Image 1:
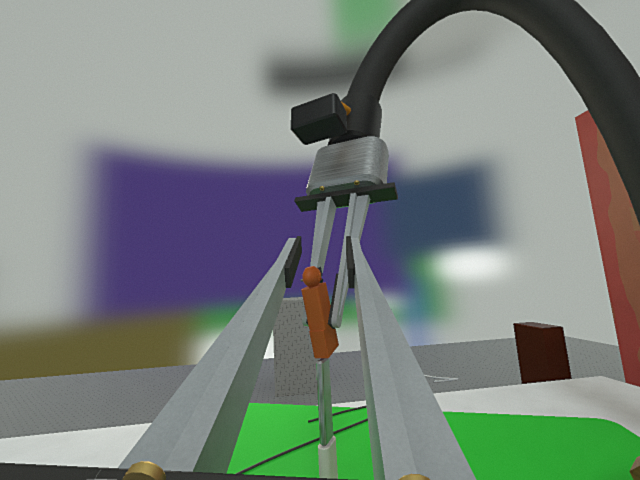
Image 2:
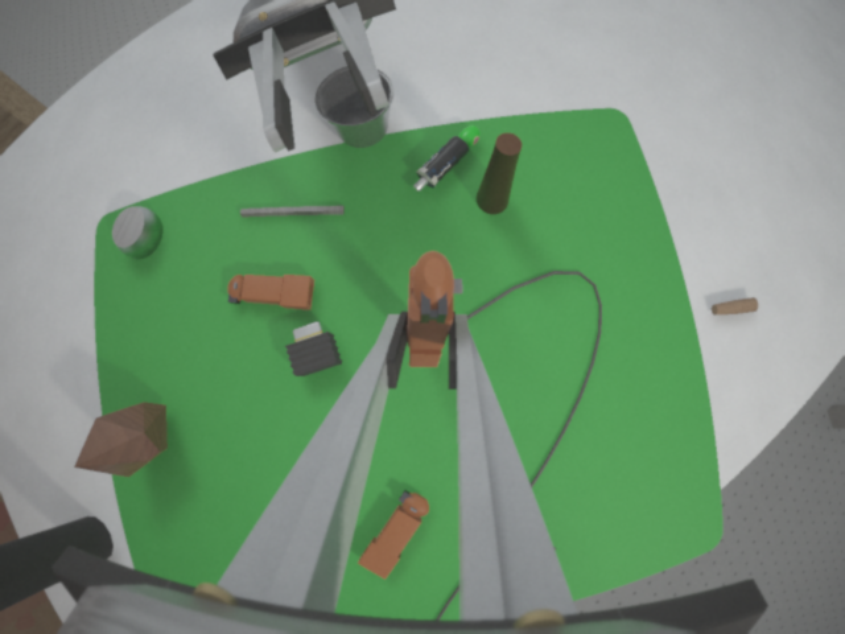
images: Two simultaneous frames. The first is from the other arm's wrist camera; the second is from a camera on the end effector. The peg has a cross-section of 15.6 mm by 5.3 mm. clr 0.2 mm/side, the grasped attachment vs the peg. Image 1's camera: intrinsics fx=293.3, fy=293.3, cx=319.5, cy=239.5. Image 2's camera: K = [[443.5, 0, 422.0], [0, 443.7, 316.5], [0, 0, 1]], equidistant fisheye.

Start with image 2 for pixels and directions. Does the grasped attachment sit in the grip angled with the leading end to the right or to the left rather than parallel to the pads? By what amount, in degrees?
Left, 6 deg
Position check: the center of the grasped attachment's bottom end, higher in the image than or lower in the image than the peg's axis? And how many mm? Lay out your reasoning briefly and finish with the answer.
Leading end at (423, 341), peg at (422, 319)
Gap along the axis ≈ 2.6 mm
Pushed straight on, it lands at (423, 341)
Its miss has a component of 22.8 px toward the bottom of the picture
Scale that way ≈ 2.43 px/mm
Offset = 22.8 / 2.43 = 9.4 mm
Answer: Lower, 9.4 mm
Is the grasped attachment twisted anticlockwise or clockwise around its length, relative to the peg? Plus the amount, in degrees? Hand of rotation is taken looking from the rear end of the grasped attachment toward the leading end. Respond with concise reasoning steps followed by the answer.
Across its leading end, its midline runs from (409, 340) to (437, 341)
Matched to the peg, that would run from (409, 341) to (437, 341)
So it's rolled about 2° clockwise
Answer: Clockwise, 2 deg
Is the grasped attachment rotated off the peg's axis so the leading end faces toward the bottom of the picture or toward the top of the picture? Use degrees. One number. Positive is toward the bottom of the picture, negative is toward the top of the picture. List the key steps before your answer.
Leading end at (423, 341)
50 mm back along its center line: (431, 291)
If it were straight, that would be at (419, 323)
The difference has a component of 33.4 px toward the top of the picture
At about 3.36 px/mm, that's 33.4 / 3.36 = 9.9 mm
Its rear end leans asin(9.9 / 50) = 11° that way, so its leading end points toward the bottom of the picture
Answer: 11
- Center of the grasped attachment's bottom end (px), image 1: (327, 351)
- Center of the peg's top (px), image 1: (322, 358)
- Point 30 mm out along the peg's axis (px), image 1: (320, 314)
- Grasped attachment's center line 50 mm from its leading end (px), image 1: (313, 284)
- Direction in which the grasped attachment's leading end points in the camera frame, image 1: [0.20, 0.98, 0.01]
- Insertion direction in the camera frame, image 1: [0.05, 0.99, -0.14]
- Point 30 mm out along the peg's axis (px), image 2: (420, 305)
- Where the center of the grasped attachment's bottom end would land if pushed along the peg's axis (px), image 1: (327, 355)
